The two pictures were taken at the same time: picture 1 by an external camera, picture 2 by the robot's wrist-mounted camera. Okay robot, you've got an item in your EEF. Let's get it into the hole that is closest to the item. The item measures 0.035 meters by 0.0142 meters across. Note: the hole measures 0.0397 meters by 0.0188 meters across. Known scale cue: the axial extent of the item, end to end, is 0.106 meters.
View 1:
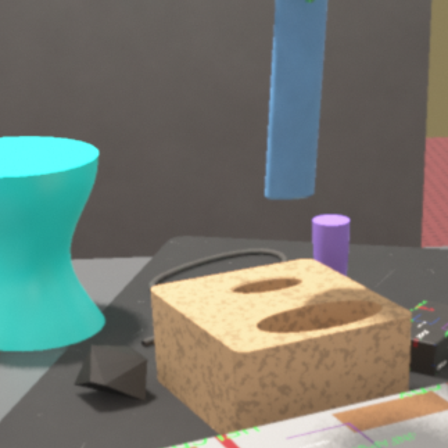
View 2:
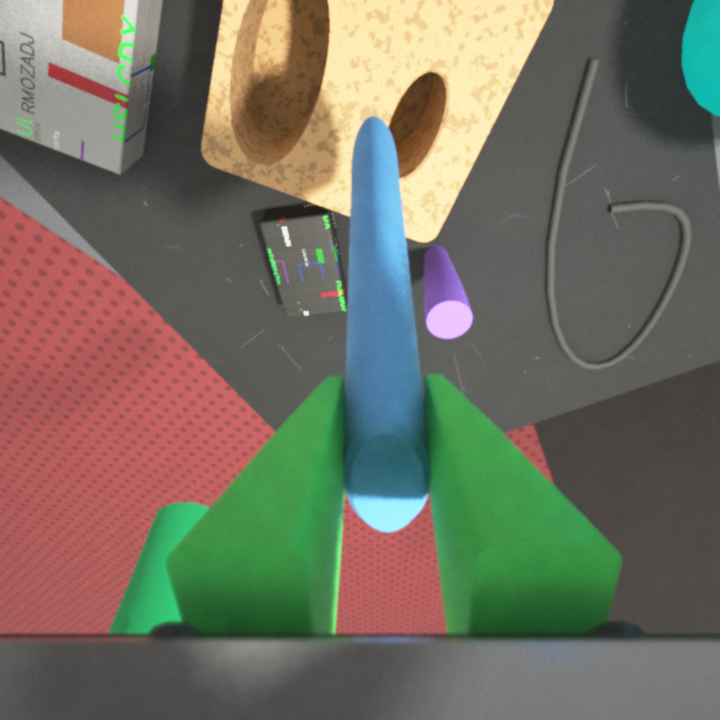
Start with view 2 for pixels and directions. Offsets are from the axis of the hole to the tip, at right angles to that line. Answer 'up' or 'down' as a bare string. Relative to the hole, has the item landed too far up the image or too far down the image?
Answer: down
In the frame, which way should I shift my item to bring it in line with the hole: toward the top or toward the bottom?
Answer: top
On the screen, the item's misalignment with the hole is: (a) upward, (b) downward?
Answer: (b) downward
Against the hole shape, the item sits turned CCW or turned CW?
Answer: CCW
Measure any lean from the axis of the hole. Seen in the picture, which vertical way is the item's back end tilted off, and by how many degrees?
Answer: Down, 8°
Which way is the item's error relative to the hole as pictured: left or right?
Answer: Left
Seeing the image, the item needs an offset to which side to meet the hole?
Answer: The right
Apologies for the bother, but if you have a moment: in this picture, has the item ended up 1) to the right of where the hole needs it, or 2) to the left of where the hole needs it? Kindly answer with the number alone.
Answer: 2
